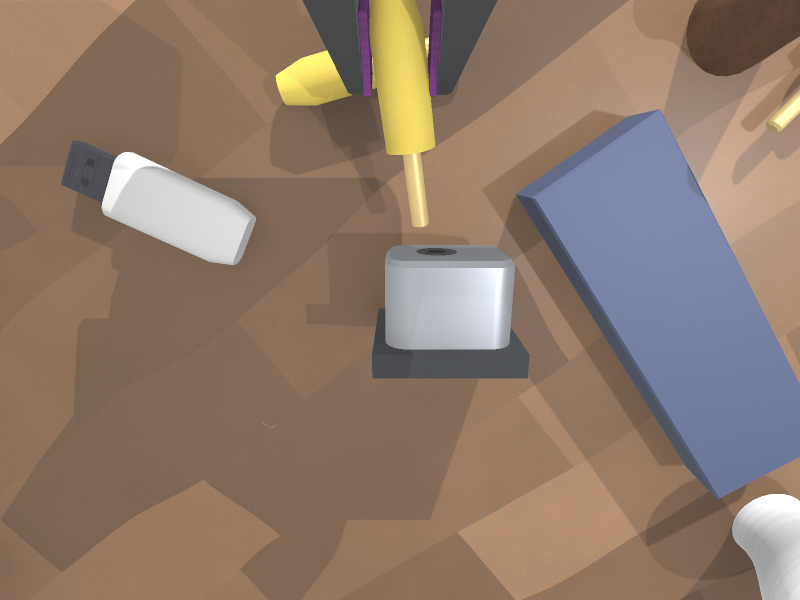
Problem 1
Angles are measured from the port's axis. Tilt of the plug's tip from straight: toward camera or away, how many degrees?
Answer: Away, 14°
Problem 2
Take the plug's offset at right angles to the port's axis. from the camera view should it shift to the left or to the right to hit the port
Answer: to the right
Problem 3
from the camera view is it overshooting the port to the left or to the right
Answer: to the left
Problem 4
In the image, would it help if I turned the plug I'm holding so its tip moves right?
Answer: No
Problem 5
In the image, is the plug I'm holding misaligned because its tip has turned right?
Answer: Yes
